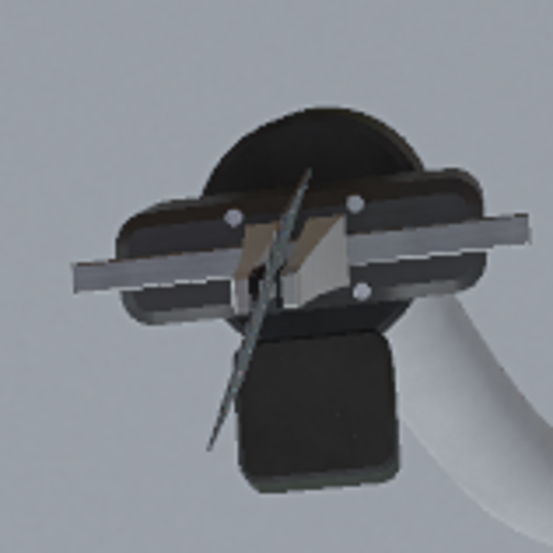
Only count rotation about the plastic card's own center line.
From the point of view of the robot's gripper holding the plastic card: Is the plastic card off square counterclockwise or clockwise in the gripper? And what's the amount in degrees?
24 deg counterclockwise

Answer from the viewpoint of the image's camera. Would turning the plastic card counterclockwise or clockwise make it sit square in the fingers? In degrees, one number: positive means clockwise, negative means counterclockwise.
-24
